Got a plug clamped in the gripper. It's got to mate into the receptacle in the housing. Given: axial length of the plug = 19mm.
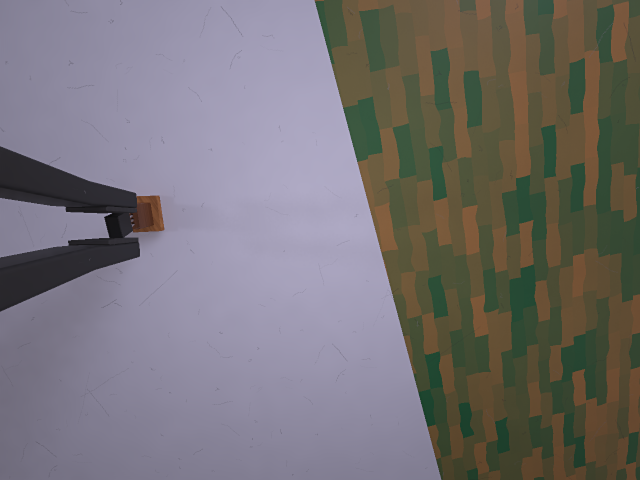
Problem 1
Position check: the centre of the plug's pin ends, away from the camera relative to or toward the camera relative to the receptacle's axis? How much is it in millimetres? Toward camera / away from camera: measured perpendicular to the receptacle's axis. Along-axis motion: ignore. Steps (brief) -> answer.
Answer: Tip at (129, 218), receptacle at (129, 216)
Gap along the axis ≈ 1.0 mm
Pushed straight in, it lands at (130, 217)
Its miss has a component of 0.7 px toward the camera
Scale that way ≈ 1.83 px/mm
Offset = 0.7 / 1.83 = 0.4 mm
=> Toward, 0.4 mm
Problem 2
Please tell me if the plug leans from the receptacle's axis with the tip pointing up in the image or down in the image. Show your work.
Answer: Tip at (129, 218)
10 mm back along its center line: (121, 222)
If it were straight, that would be at (118, 220)
The difference has a component of 3.2 px down in the image
At about 1.96 px/mm, that's 3.2 / 1.96 = 1.6 mm
Its tail end leans asin(1.6 / 10) = 9° that way, so its tip points up in the image
=> Up
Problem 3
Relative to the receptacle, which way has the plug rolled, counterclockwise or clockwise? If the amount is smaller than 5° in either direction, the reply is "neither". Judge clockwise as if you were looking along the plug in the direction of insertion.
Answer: neither
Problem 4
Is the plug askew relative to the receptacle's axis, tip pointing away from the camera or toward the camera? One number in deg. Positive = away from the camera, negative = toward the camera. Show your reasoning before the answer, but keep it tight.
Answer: Tip at (129, 218)
10 mm back along its center line: (121, 222)
If it were straight, that would be at (118, 220)
The difference has a component of 2.2 px toward the camera
At about 1.97 px/mm, that's 2.2 / 1.97 = 1.1 mm
Its tail end leans asin(1.1 / 10) = 6° that way, so its tip points away from the camera
=> +6
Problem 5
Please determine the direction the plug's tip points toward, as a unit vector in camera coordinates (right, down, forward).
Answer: [-0.22, -0.32, 0.92]
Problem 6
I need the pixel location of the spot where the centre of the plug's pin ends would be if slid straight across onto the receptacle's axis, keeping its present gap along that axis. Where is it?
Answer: (128, 217)
